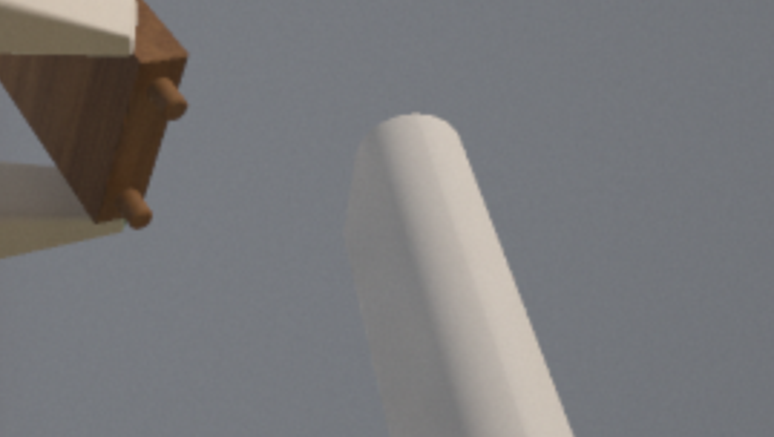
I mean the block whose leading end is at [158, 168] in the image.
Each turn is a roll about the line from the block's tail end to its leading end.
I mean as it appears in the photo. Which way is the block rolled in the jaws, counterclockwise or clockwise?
clockwise
